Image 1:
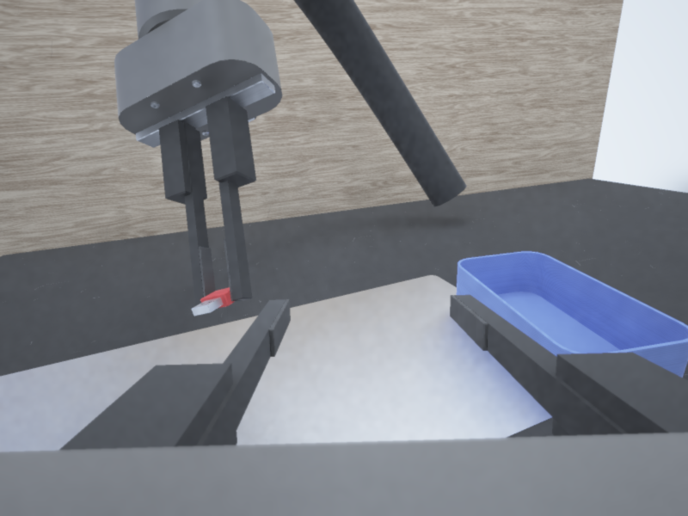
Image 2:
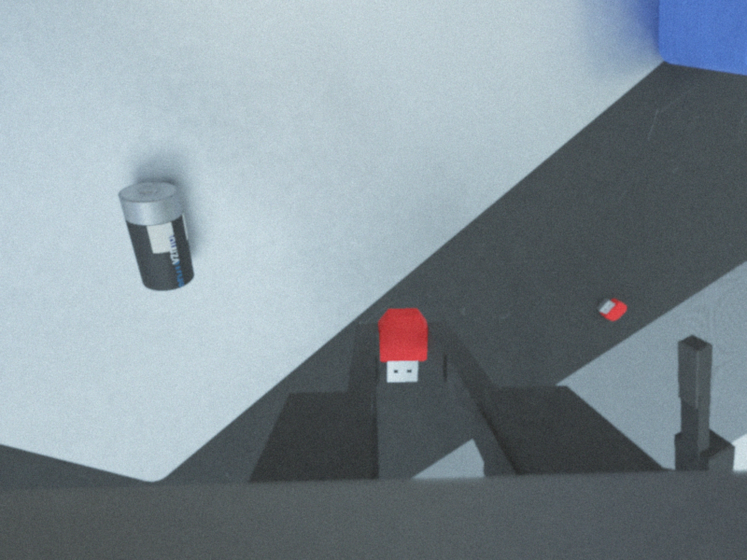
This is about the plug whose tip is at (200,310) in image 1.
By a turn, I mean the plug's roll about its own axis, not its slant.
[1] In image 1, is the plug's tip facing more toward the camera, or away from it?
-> Toward
